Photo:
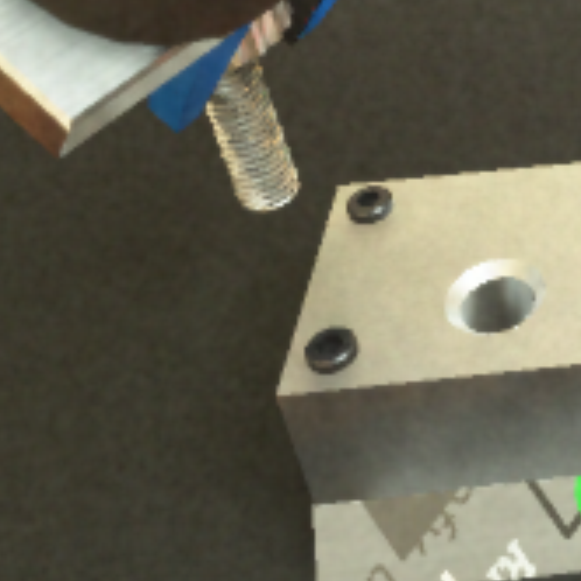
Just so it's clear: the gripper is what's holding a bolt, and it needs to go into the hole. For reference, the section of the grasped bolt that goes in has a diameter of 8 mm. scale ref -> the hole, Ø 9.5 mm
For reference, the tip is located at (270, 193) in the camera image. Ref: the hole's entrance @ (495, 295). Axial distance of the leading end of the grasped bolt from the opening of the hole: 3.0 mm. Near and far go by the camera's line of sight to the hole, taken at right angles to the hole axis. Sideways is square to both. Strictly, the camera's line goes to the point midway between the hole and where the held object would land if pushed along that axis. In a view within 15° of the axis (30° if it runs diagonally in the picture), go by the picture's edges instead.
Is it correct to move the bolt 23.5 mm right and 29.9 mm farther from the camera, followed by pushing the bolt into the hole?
Not yet. That move goes the wrong way. Move the bolt 23.5 mm right and 29.9 mm closer to the camera. Then push it straight in.
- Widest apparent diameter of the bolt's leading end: 61 px
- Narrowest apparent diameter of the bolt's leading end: 33 px
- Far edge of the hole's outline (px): (486, 271)
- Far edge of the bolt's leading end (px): (267, 177)
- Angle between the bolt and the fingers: 40°
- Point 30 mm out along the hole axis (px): (455, 112)
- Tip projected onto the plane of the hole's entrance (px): (275, 209)
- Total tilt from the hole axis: 1°
